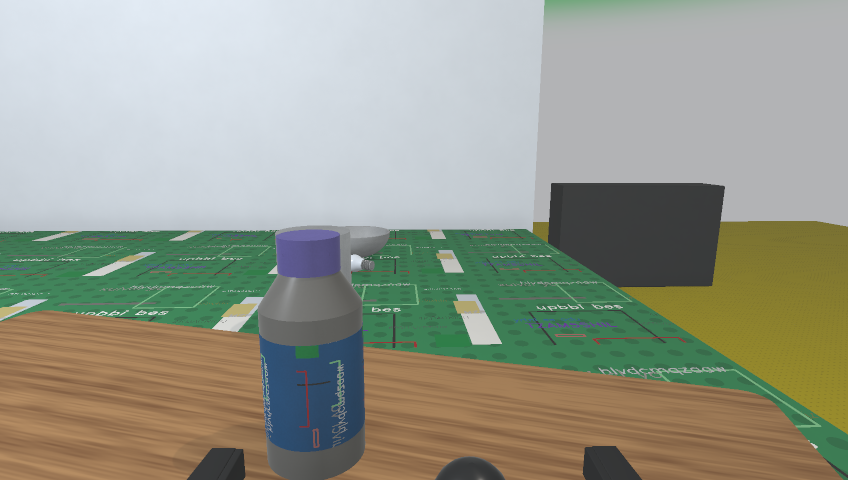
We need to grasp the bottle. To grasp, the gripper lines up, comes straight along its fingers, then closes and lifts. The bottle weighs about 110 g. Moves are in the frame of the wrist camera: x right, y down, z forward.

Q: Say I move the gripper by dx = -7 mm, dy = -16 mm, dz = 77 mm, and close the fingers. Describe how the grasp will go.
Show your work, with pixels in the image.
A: Open fingertips: [292, 348] and [511, 348]
Their height above the table: 56 mm
Way in: a finger hits the bottle at [281, 354].
Answer: A finger hits the bottle on the way in.
